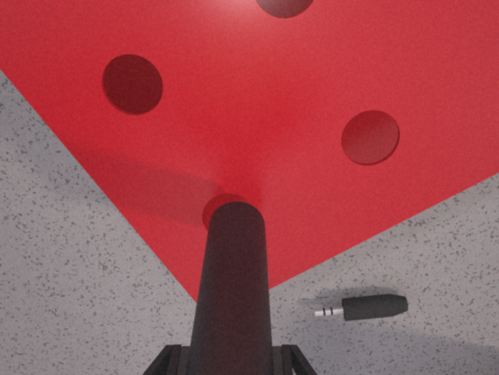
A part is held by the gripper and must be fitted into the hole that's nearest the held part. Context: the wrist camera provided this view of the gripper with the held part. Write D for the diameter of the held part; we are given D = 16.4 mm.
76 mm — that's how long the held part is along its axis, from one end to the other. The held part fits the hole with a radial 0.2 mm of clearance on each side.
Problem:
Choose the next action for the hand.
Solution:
Shift the part 3 mm left and 2 mm away from the camera. Then push it straight in.
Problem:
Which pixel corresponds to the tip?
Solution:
(237, 226)
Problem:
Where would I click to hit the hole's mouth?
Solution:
(229, 217)
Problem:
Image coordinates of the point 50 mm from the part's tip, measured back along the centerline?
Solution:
(231, 352)
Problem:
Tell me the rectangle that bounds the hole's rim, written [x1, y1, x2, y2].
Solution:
[202, 193, 256, 240]
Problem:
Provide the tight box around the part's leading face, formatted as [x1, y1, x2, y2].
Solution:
[209, 201, 264, 250]
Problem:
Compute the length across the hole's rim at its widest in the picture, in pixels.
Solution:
54 px
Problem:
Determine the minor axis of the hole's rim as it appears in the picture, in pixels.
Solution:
47 px
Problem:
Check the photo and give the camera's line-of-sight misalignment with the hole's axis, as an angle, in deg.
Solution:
29 degrees
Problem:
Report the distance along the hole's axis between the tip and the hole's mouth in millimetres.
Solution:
9 mm
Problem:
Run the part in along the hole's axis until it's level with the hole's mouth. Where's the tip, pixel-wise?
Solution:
(237, 212)
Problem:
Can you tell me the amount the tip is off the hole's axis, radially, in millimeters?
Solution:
3 mm
